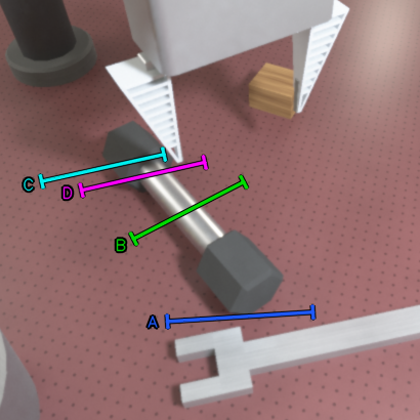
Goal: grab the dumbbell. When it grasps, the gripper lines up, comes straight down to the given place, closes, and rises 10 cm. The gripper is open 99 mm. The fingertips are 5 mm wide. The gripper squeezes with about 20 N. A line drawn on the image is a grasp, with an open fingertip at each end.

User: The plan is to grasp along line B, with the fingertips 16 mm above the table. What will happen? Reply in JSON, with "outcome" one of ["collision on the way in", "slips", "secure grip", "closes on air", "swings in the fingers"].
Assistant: {"outcome": "secure grip"}
